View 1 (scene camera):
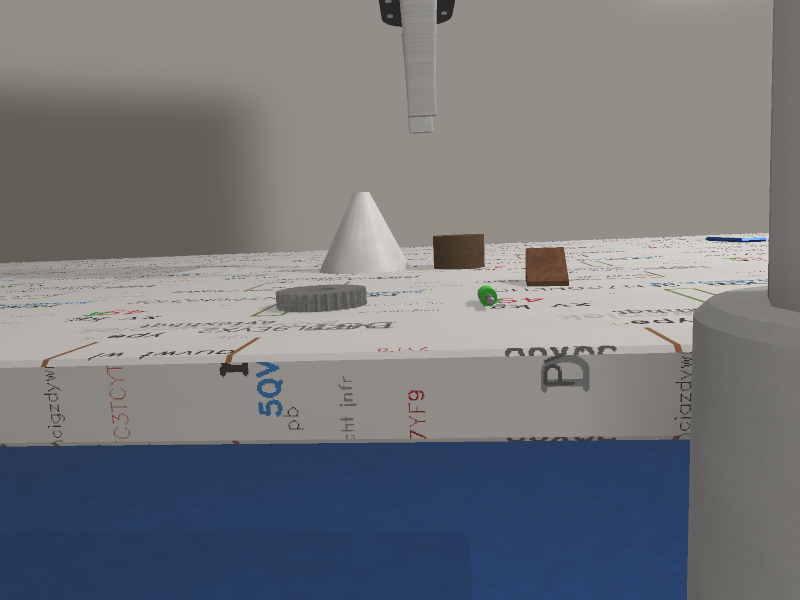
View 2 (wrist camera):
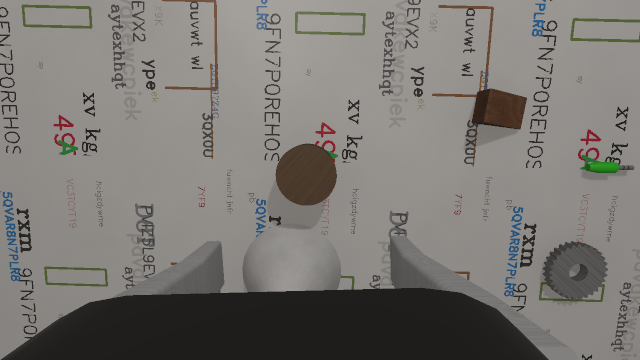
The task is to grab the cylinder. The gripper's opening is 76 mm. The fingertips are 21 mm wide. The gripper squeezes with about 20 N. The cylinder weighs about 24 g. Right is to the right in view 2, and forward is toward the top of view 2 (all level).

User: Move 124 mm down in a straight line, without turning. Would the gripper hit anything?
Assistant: Yes.
